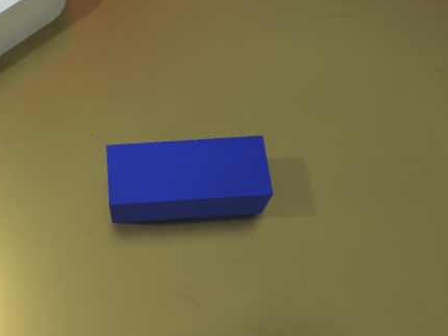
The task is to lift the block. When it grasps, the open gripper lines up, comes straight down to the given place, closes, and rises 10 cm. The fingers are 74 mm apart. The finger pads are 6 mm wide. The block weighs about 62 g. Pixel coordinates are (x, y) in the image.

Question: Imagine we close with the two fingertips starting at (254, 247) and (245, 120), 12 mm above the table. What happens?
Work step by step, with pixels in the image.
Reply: Way in: clear.
The fingers overlap it by 13 mm from their tips.
Width at the pads: 32 mm
Once gripped, the pads press on it head-on.
Weight: about 62 g
Center of mass: (185, 180), 34 mm horizontally from the middle of where it's gripped
The pads can hold that.
Answer: It's held firmly, and lifts cleanly.
